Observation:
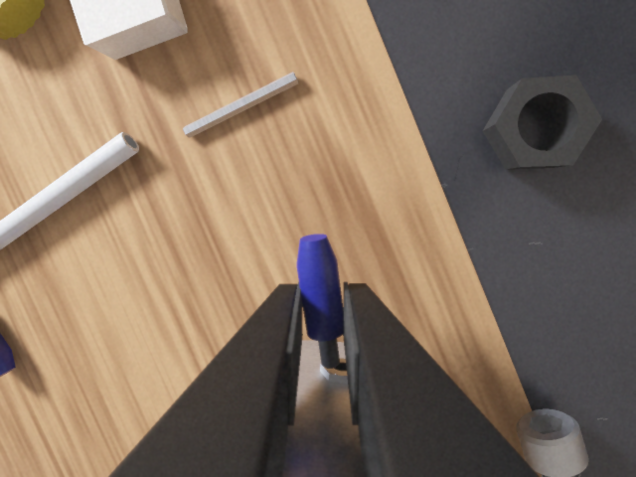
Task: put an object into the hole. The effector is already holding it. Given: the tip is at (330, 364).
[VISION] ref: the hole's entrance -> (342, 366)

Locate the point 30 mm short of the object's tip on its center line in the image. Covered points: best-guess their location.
(317, 268)
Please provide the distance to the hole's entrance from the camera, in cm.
12.4 cm
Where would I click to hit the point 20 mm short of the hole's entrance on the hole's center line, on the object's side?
(348, 301)
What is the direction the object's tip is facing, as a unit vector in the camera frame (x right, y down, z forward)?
[0.13, 0.96, 0.24]
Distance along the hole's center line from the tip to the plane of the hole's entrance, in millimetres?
1.5 mm
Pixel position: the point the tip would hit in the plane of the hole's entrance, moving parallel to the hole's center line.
(330, 369)
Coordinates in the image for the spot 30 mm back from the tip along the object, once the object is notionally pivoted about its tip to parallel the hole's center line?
(340, 264)
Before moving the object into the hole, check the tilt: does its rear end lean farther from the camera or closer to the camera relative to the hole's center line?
closer
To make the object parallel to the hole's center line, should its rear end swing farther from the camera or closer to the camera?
farther
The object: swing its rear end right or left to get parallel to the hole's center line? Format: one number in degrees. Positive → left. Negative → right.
-11.6
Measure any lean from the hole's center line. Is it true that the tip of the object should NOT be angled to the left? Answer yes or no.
no
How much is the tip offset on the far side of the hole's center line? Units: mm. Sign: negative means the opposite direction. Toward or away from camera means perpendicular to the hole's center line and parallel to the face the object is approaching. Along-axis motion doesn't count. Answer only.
-2.9
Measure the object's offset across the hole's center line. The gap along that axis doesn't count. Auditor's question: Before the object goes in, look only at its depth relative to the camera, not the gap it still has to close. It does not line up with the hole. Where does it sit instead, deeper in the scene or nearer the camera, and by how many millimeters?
Nearer the camera, 2.9 mm
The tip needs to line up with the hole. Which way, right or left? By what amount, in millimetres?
right, 3.3 mm
